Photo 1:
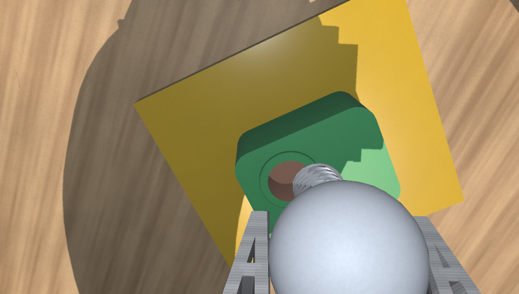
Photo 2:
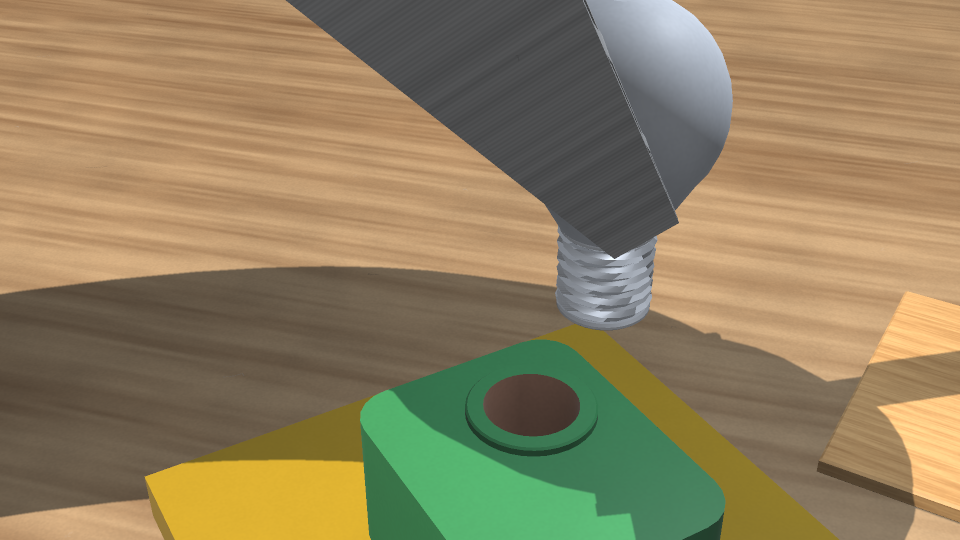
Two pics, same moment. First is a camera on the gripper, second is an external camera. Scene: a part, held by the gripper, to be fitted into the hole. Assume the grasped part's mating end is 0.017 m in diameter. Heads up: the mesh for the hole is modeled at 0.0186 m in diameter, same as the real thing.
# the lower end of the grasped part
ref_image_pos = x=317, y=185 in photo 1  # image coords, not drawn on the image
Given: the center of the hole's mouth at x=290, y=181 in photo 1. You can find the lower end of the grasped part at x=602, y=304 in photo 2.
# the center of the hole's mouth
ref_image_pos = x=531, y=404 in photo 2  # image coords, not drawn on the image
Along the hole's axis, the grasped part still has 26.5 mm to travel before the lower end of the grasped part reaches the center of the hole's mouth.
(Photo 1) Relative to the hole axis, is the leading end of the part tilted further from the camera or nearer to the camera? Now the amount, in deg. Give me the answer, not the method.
0°
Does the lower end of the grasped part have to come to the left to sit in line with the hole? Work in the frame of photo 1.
yes
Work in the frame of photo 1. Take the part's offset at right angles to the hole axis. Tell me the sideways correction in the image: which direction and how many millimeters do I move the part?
Left, 9.1 mm
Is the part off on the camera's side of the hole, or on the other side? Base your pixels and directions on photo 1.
the camera's side
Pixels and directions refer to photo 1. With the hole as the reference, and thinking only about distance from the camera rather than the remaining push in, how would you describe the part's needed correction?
Further from the camera
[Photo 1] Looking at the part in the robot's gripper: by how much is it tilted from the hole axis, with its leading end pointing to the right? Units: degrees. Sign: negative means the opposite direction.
0
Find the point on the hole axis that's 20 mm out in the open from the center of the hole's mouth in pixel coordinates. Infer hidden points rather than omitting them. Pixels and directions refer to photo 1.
x=295, y=205
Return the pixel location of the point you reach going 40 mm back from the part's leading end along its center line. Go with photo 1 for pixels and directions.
x=346, y=262
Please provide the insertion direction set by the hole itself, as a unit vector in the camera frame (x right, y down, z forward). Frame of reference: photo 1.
[-0.02, -0.34, 0.94]
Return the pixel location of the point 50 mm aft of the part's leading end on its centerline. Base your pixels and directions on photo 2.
x=620, y=34
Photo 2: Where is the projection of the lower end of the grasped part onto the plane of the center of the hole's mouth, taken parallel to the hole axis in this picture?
x=595, y=420
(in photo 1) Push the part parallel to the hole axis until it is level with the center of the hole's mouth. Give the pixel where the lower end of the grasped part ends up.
x=306, y=155
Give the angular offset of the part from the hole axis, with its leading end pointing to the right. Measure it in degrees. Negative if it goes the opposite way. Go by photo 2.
0
